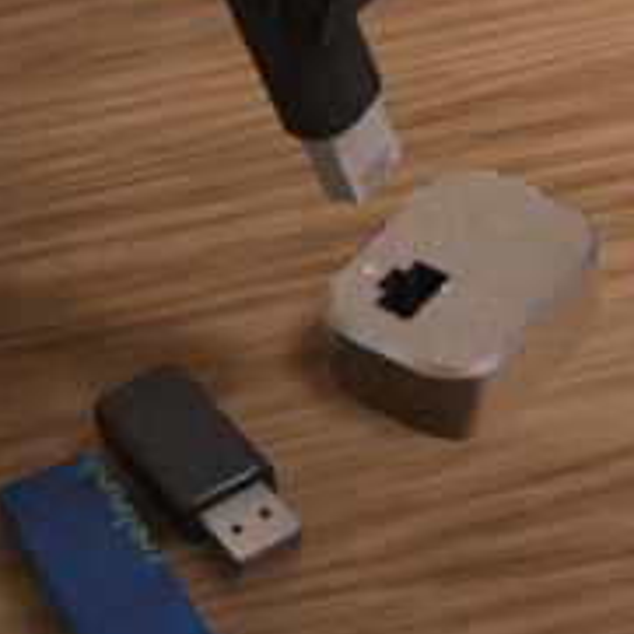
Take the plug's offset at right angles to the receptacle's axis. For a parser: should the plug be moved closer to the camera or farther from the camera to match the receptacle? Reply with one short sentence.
It should be moved farther from the camera.
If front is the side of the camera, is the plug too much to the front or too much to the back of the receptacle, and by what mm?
Too much to the front, 6.8 mm.
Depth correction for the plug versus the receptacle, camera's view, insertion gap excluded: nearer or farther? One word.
farther
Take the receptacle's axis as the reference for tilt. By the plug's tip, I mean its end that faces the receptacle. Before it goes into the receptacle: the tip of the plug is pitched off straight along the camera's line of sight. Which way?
Toward the lens
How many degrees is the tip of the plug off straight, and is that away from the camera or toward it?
4°, toward the camera
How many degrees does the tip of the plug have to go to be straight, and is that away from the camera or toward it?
4°, away from the camera
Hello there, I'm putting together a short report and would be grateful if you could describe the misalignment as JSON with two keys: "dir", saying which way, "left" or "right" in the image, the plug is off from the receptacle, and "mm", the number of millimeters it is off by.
{"dir": "left", "mm": 5.8}
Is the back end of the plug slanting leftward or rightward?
It slants leftward.
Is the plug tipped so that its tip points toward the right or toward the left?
Its tip points toward the right.
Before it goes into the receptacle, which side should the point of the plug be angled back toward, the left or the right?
It should be angled back toward the left.
